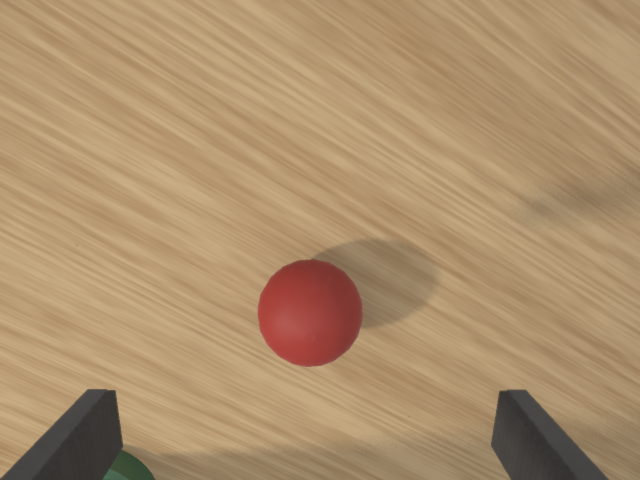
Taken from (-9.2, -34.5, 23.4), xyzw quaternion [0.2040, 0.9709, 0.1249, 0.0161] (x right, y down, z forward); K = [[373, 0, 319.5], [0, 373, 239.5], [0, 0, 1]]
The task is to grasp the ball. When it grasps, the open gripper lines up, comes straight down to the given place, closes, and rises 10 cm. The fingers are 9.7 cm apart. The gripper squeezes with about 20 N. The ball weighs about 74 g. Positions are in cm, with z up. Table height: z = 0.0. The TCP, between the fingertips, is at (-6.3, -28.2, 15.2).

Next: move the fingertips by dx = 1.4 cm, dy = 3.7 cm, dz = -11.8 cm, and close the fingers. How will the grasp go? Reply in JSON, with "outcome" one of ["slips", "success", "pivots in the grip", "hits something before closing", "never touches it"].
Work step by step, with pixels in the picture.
Open fingertips: (232, 333) and (396, 334)
Their height above the table: 3.4 cm
Way in: clear.
The fingers overlap it by 2.7 cm from their tips.
Width at the pads: 5.9 cm
Once gripped, the pads press on it about 15° from head-on.
Weight: about 74 g
Center of mass: (310, 311), 1.3 cm horizontally from the middle of where it's gripped
The pads can hold that.
Answer: {"outcome": "success"}

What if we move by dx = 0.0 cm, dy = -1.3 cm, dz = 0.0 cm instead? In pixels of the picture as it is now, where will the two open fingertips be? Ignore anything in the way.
(94, 379) and (479, 379)

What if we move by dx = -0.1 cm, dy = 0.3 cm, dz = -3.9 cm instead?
(181, 344) and (448, 345)

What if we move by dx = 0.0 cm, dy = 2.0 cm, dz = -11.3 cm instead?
(239, 302) and (410, 304)

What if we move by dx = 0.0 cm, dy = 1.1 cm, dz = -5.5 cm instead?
(202, 341) and (438, 342)

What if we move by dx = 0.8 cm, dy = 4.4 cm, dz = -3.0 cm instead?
(204, 460) and (468, 460)

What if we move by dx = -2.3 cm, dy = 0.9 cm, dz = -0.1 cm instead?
(219, 409) and (584, 409)

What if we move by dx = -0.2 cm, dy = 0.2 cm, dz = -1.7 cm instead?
(157, 381) and (474, 382)
